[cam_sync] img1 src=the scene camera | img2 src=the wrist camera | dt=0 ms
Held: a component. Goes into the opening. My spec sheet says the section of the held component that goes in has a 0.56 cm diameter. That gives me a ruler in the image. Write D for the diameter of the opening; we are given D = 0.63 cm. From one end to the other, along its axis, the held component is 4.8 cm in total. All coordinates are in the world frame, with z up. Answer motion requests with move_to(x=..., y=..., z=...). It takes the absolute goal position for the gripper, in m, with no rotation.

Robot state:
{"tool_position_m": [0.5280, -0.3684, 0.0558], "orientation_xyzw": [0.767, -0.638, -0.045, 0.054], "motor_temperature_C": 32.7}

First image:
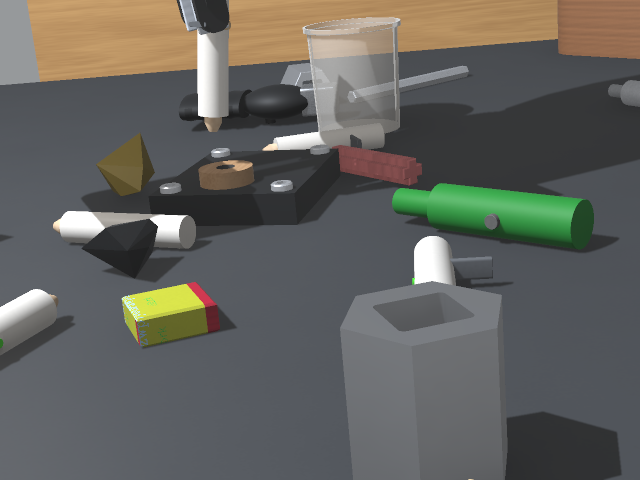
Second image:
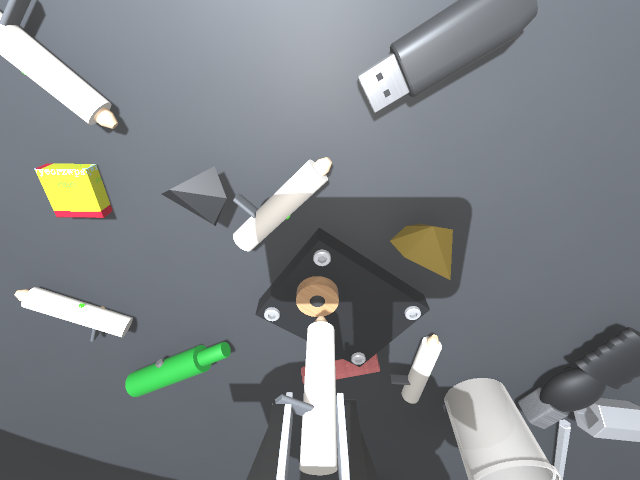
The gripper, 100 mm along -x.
move_to(x=0.4280, y=-0.3684, z=0.0558)

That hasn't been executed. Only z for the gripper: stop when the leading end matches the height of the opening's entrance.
move_to(x=0.5280, y=-0.3684, z=0.0439)
